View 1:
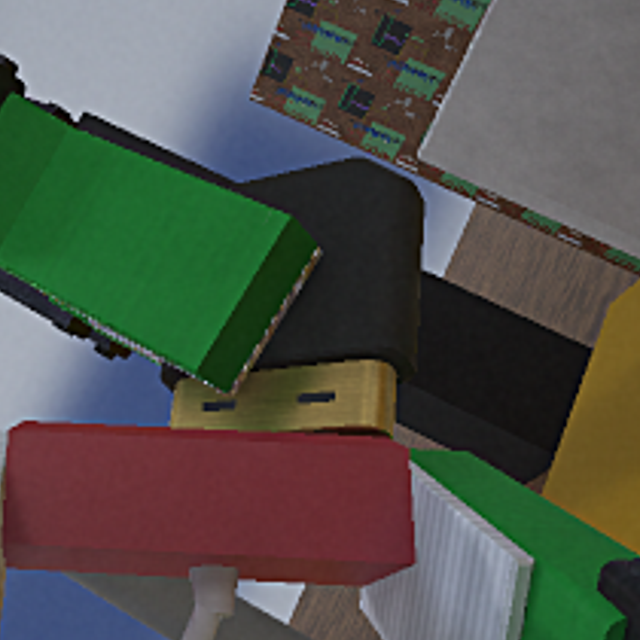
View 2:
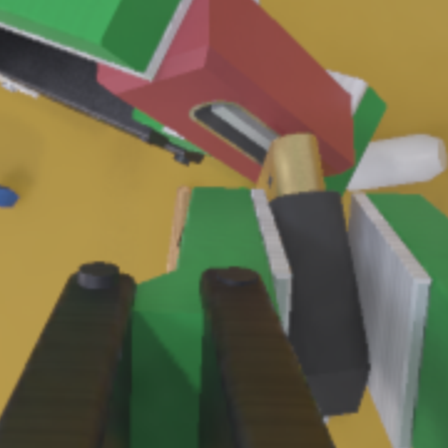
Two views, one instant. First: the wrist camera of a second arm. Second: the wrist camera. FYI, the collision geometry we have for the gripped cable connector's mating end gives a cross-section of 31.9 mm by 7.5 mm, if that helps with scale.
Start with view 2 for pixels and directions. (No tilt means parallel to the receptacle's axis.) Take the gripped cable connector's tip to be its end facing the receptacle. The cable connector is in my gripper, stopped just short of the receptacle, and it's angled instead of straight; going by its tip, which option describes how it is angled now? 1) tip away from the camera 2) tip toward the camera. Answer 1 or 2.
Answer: 2
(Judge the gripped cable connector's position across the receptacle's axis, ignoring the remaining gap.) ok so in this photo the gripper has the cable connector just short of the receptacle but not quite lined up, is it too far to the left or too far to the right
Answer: too far to the right
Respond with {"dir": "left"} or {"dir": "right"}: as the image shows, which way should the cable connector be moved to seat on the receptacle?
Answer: {"dir": "left"}
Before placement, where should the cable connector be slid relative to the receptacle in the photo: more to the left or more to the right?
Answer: It should be slid more to the left.
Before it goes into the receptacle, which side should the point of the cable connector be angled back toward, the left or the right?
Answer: It should be angled back toward the right.
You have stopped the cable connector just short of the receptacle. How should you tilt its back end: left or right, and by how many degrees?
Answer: Left, 8.0°
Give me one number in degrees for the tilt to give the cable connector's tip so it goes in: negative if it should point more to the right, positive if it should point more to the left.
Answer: -8.0°
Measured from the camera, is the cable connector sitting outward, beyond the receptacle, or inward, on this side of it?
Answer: Outward
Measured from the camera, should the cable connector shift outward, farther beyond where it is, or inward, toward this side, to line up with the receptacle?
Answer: Inward
